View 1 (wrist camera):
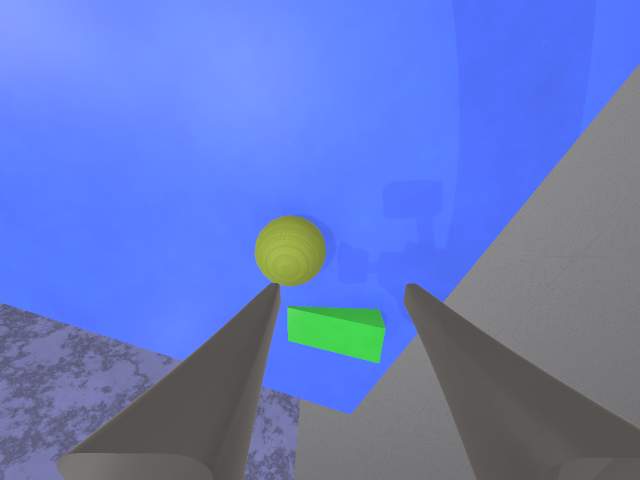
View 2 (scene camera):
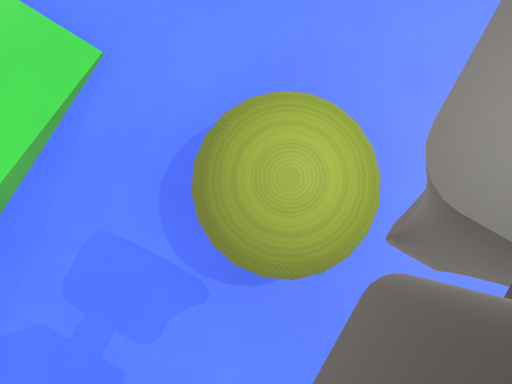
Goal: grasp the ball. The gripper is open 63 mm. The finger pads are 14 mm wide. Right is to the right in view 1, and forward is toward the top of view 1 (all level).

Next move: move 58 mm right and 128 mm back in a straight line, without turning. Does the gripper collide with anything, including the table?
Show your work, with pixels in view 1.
Path of the gripper's tip: (342, 293) to (416, 443)
Height above the table: 147 mm to 147 mm
Nothing is in the way.
Answer: No
